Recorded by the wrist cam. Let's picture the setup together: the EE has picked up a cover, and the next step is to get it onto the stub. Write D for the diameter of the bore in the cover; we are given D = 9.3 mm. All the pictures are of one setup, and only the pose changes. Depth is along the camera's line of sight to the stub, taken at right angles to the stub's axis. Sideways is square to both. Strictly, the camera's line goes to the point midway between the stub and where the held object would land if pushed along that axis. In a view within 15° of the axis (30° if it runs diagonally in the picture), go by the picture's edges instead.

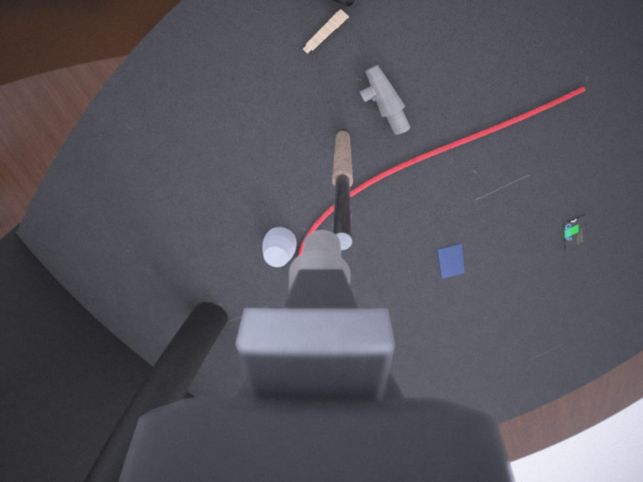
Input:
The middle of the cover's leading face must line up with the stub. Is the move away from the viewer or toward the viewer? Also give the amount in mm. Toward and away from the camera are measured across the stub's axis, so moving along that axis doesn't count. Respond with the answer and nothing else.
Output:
Away, 2 mm
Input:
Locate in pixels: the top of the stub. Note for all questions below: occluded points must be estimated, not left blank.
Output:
[341, 241]
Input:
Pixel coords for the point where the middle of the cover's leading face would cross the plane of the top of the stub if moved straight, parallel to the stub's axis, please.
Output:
[323, 235]

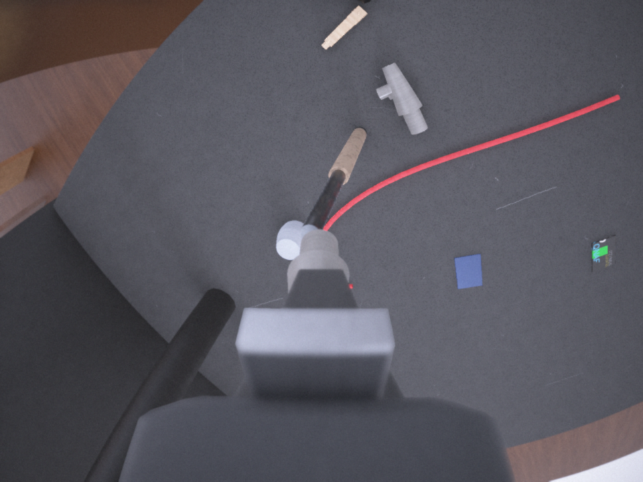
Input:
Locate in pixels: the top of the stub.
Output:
[310, 233]
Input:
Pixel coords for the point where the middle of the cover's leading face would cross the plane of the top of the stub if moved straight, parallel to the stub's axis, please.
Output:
[323, 235]

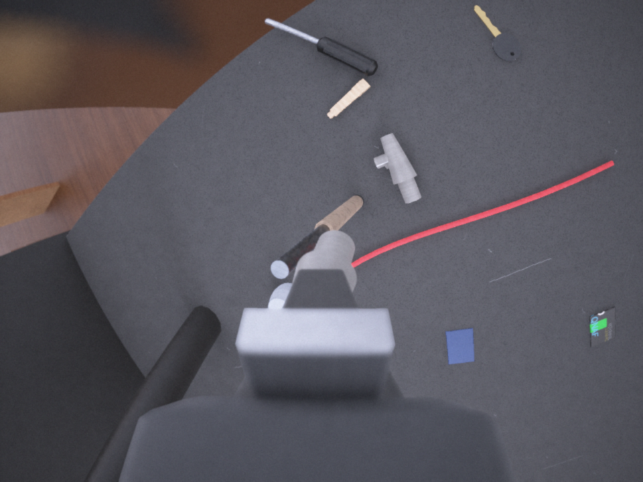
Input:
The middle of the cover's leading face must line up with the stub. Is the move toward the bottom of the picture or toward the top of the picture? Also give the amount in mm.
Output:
Down, 15 mm
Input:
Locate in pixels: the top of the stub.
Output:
[279, 269]
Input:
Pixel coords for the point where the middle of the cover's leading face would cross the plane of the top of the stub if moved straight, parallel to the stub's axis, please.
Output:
[337, 244]

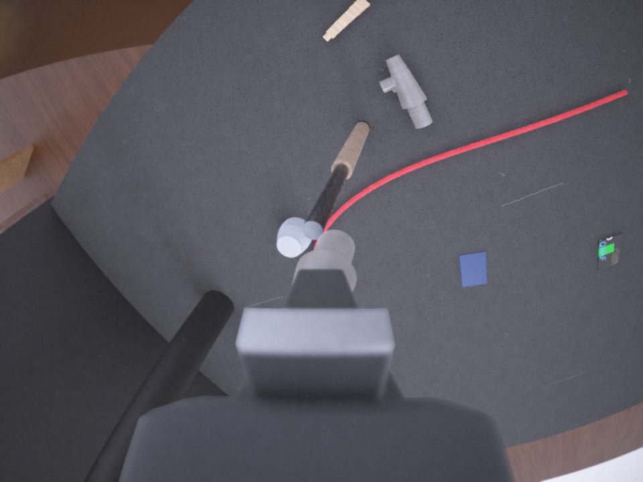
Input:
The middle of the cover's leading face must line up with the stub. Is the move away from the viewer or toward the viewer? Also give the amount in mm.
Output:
Toward, 2 mm
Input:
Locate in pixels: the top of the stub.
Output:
[312, 230]
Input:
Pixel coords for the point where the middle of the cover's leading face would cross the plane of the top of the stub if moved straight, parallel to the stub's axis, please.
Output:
[336, 245]

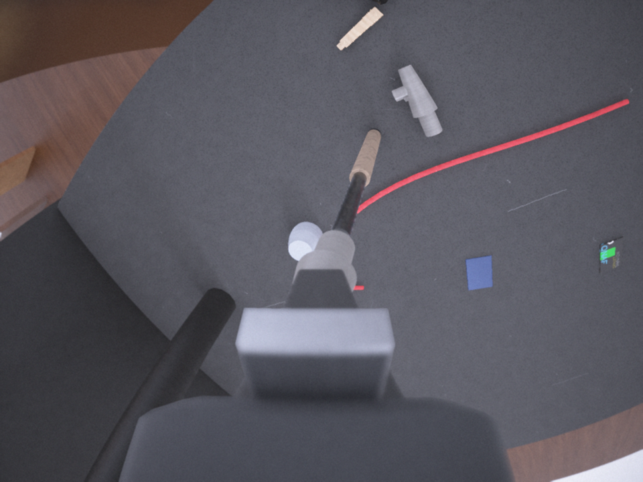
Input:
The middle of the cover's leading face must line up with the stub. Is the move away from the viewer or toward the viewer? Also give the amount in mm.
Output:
0 mm
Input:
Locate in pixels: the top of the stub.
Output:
[339, 237]
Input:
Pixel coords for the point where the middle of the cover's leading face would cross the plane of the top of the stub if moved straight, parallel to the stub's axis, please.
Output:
[339, 237]

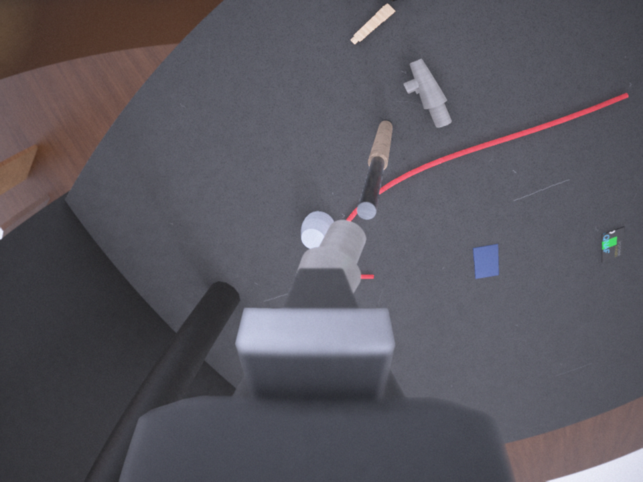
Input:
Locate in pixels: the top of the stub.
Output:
[366, 210]
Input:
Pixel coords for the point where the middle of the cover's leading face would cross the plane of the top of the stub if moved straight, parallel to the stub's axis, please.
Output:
[355, 208]

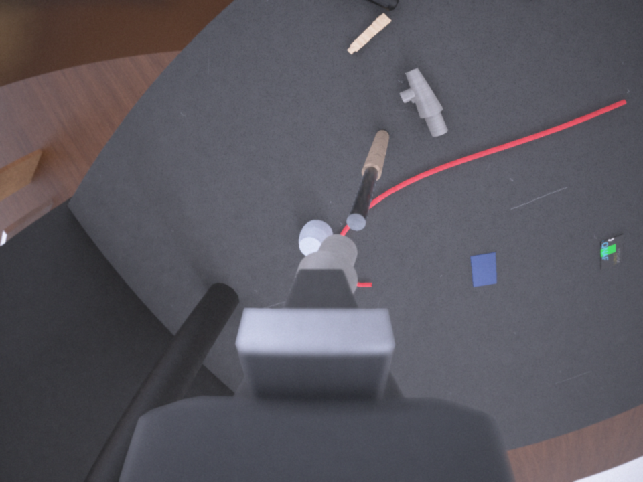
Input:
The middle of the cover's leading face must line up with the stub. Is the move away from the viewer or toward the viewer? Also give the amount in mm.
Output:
Toward, 3 mm
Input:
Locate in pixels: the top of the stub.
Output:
[356, 222]
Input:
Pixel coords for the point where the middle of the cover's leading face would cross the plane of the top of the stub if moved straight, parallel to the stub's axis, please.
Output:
[347, 225]

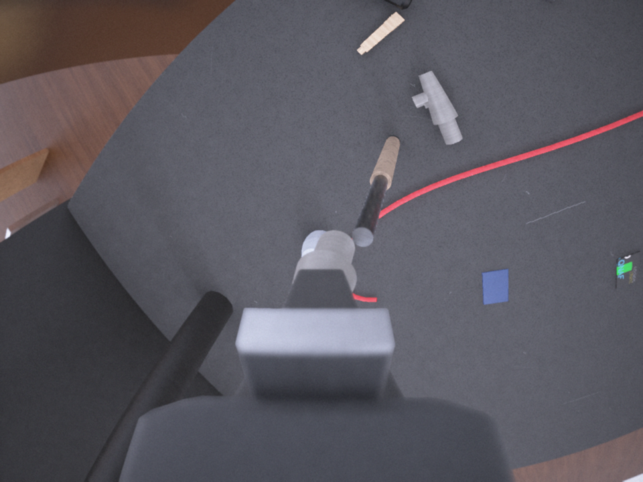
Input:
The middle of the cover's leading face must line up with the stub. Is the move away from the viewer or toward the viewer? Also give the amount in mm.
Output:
Toward, 7 mm
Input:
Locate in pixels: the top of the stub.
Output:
[362, 237]
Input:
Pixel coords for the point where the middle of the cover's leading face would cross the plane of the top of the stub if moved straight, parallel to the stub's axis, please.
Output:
[337, 243]
